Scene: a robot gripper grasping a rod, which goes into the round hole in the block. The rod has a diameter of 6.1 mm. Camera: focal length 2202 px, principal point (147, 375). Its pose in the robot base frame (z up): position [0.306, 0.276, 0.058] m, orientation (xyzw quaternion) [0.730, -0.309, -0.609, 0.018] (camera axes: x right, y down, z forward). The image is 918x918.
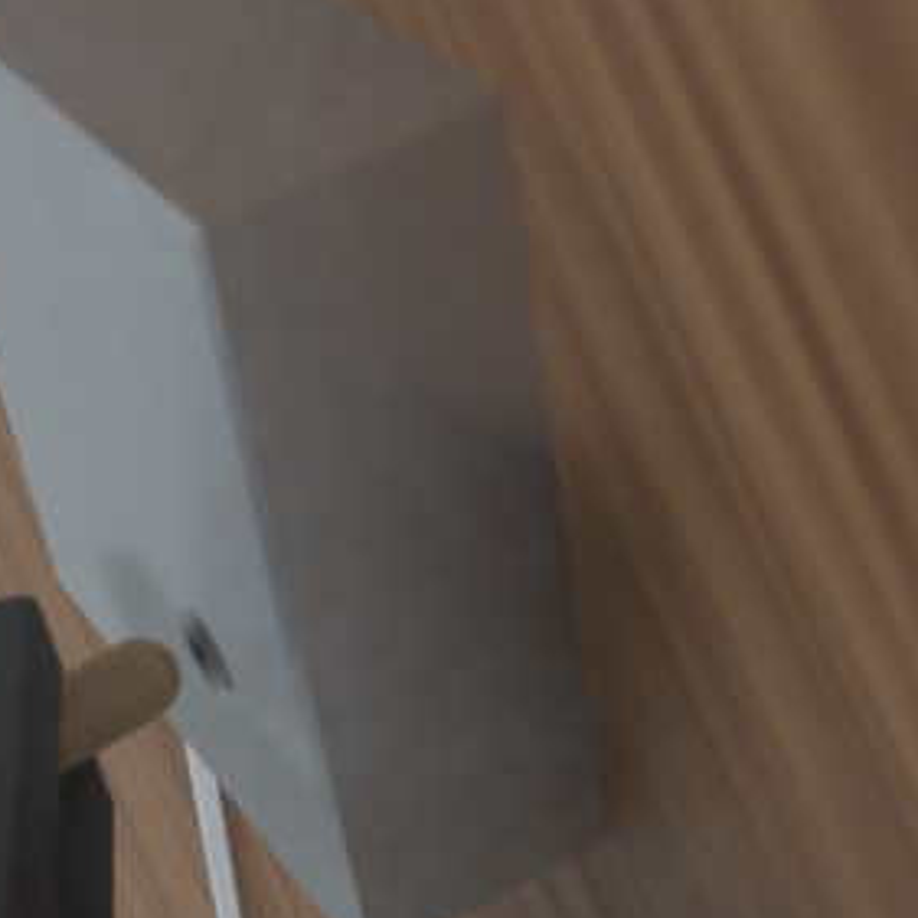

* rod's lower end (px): (173, 659)
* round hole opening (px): (206, 654)
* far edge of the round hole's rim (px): (196, 659)
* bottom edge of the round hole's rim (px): (227, 697)
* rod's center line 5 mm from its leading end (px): (116, 692)
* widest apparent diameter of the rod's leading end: 38 px
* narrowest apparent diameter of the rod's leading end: 9 px
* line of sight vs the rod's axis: 77°
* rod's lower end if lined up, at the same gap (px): (182, 666)
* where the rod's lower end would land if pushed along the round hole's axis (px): (196, 647)

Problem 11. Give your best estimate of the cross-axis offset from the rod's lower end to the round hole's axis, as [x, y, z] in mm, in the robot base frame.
[1.5, -1.2, 0.0]

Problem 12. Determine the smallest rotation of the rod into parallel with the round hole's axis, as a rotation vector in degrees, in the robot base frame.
[-4, 0, 0]

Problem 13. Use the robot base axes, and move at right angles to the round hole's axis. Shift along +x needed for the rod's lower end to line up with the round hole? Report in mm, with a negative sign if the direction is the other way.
1.5

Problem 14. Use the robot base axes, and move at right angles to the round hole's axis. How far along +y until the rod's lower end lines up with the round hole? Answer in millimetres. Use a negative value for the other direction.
-1.2

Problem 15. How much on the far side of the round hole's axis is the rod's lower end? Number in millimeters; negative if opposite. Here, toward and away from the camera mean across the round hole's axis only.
1.7

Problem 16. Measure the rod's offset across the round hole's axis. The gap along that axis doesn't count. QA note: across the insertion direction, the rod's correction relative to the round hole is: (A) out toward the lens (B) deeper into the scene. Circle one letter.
A

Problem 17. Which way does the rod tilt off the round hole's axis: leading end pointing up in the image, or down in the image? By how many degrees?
up, 4°

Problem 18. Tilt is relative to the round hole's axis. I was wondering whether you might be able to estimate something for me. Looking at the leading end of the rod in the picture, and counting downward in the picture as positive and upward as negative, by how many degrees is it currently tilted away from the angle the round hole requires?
-4°

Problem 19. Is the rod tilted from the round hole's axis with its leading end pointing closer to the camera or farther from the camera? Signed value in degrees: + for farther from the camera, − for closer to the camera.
1
